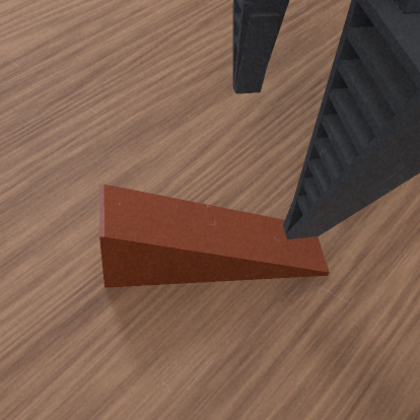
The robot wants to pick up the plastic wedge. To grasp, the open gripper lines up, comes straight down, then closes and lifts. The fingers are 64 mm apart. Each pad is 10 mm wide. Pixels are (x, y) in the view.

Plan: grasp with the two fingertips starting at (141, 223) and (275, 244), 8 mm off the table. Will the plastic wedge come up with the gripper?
No
